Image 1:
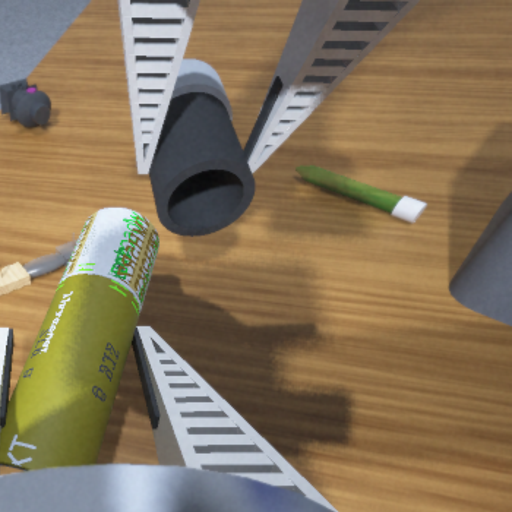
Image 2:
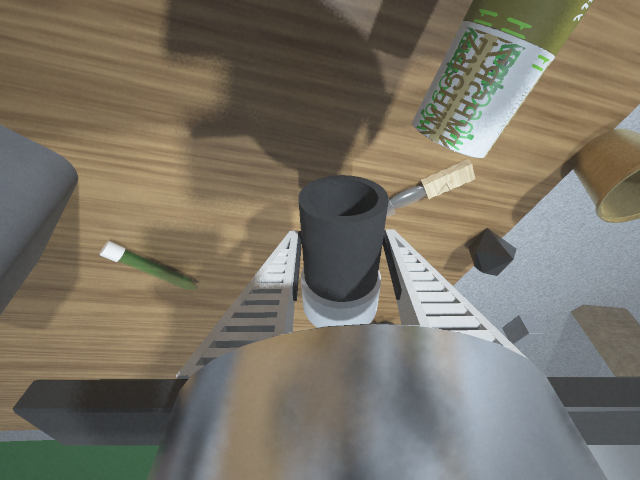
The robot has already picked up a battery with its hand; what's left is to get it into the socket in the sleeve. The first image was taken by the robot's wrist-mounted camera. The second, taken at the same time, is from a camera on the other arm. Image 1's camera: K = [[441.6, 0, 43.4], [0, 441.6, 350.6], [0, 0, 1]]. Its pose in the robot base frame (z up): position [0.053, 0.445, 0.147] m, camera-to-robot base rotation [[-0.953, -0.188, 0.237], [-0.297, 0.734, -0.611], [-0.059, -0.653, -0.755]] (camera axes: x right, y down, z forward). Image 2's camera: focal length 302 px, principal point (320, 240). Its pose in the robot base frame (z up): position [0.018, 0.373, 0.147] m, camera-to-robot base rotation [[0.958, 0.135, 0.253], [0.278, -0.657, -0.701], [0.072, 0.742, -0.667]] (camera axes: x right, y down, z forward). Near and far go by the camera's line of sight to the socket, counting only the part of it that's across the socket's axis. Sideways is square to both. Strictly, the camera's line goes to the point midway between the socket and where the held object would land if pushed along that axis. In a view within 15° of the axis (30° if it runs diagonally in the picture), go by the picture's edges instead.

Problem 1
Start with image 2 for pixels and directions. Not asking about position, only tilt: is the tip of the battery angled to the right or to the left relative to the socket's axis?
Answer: left
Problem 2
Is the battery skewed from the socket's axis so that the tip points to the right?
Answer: no
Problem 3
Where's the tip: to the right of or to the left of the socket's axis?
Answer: right
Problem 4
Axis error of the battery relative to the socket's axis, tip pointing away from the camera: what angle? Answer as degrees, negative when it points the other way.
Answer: -6
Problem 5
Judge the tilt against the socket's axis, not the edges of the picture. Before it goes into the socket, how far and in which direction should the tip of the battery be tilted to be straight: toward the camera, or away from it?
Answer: 6° away from the camera
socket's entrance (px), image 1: (204, 201)
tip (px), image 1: (120, 238)
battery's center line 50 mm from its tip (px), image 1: (63, 397)
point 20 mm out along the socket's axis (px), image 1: (219, 250)
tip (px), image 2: (447, 139)
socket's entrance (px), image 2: (343, 196)
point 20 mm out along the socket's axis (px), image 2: (345, 131)
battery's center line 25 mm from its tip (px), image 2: (512, 30)
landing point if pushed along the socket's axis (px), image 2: (432, 198)
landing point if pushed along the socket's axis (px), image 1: (114, 194)
